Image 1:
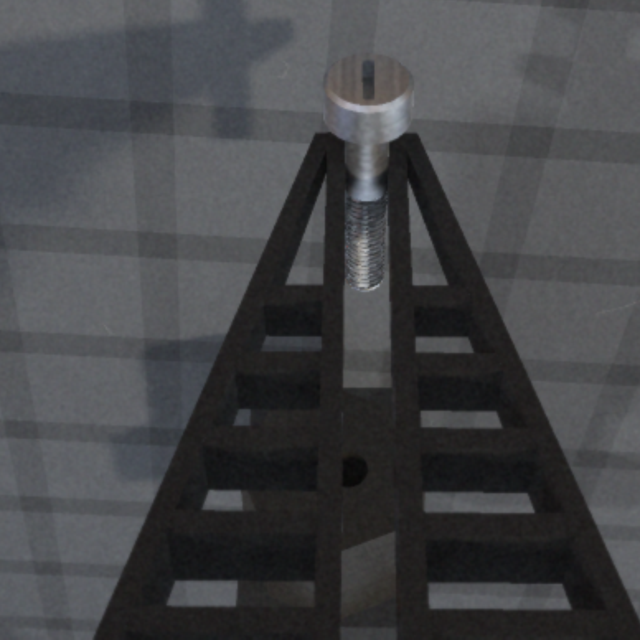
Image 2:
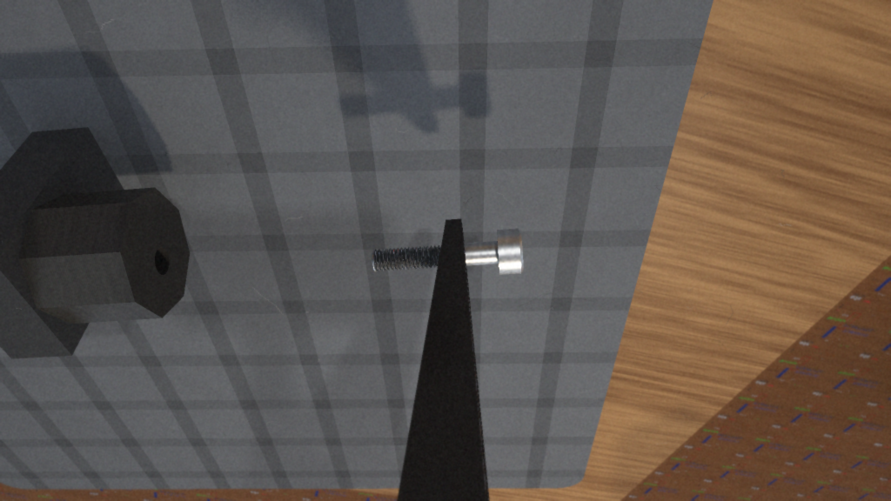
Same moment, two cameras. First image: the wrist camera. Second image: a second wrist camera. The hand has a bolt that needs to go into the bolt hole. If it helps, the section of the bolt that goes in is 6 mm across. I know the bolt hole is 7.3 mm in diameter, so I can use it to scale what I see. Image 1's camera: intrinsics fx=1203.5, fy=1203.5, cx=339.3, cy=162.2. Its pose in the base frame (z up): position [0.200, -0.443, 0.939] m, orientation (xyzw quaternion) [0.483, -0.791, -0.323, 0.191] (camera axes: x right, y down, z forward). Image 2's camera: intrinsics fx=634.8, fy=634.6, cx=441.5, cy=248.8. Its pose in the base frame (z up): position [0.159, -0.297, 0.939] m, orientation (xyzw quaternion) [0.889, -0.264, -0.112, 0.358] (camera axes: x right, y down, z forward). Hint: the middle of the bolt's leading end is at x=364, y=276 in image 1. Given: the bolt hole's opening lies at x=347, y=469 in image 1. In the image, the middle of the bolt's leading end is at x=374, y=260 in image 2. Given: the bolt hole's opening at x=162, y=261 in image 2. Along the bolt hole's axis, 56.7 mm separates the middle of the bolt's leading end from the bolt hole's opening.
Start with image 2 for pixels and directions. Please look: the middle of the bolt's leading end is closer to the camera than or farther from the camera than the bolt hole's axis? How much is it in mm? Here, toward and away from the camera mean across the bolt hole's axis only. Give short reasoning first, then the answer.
Image 2: tip at x=374, y=260, bolt hole at x=162, y=261
Image 1: tip at x=364, y=276, bolt hole at x=347, y=469
Let g be the gap along the axis, d the offset away from image 2's camera, and s the offset downward in image 2
s ≈ 3.5 mm
In image 2 it looks 49.7 mm out along the axis: 0.88 g + 0.48 d - 0.01 s = 49.7
In image 1 it looks 2.2 mm across the axis (right is positive): 0.69 d + 0.72 s = 2.2
Solving: g = 56.8 mm, d = -0.5 mm
So: 0.5 mm closer
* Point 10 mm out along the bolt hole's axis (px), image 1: x=347, y=438
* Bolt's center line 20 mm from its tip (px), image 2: x=451, y=255
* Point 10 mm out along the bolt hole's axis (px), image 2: x=198, y=258
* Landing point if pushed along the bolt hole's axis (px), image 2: x=162, y=274
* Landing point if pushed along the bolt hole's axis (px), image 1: x=360, y=483
